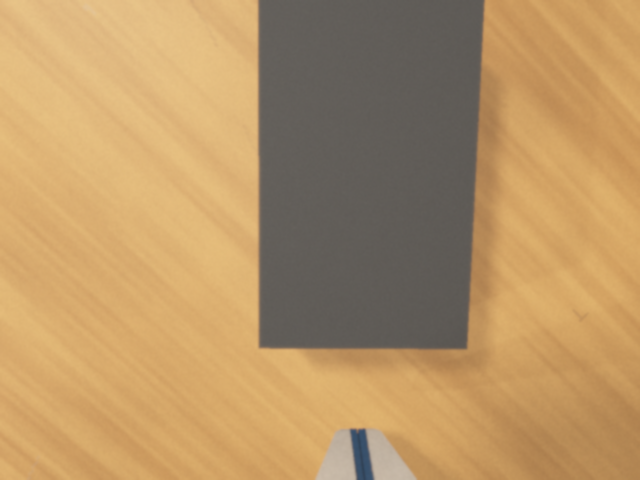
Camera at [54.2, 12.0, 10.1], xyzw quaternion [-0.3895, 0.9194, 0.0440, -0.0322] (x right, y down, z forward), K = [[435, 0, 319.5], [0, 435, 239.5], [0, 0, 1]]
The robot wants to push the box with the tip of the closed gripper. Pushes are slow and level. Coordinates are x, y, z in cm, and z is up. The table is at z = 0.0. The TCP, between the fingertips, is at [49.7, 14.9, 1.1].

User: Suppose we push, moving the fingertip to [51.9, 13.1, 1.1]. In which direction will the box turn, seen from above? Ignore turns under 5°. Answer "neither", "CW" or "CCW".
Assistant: neither

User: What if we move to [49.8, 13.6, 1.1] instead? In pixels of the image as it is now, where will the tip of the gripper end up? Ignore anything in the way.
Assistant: [400, 394]

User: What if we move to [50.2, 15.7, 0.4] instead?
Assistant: [314, 429]

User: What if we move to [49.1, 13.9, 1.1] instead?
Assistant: [409, 425]

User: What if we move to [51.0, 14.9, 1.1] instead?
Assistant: [318, 396]

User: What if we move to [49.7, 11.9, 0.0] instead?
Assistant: [443, 326]
